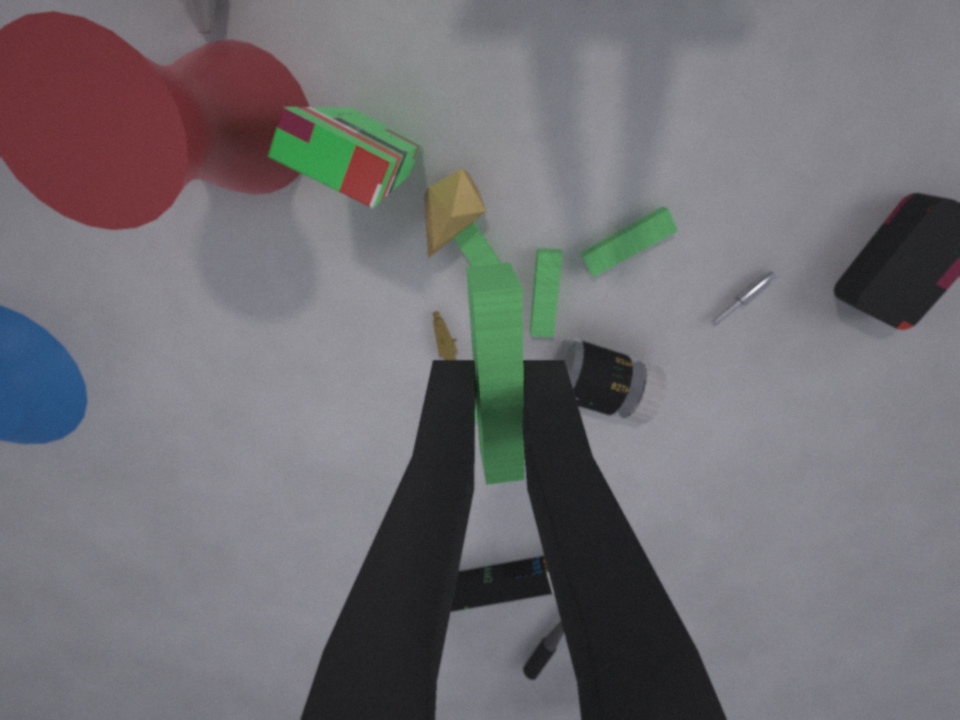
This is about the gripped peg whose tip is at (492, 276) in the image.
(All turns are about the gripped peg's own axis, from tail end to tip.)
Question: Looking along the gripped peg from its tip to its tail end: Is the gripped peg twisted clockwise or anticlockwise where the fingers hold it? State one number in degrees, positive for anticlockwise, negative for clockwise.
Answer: 7

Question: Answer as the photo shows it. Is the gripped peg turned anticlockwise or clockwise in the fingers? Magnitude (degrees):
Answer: 7° anticlockwise

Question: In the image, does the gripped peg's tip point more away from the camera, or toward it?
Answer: toward

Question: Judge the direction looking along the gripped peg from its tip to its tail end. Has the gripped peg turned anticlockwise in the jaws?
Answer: yes

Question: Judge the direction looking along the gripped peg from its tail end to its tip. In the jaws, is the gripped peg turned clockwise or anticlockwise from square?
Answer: clockwise
